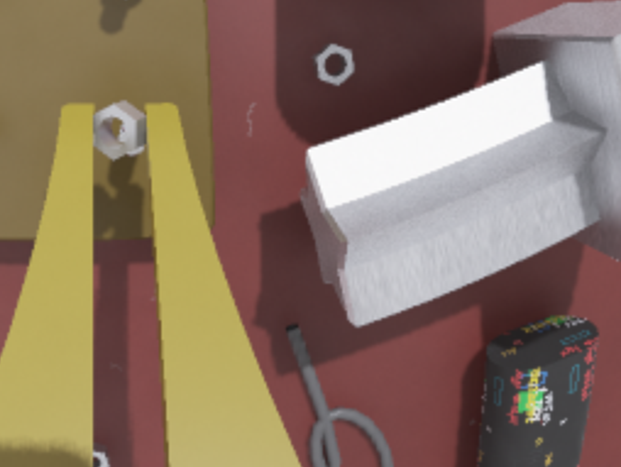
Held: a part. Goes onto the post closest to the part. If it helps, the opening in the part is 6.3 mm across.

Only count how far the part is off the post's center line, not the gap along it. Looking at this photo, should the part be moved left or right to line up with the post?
It should be moved right.
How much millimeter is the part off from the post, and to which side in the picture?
1 mm to the left
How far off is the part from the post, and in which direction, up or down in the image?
6 mm up
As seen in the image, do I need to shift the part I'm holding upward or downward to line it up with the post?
downward
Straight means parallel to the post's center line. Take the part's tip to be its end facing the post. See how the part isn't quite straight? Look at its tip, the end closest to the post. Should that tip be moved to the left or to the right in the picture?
Left
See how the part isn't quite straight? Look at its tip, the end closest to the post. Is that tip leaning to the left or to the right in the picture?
Right
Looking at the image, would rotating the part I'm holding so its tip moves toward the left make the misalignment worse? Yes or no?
No
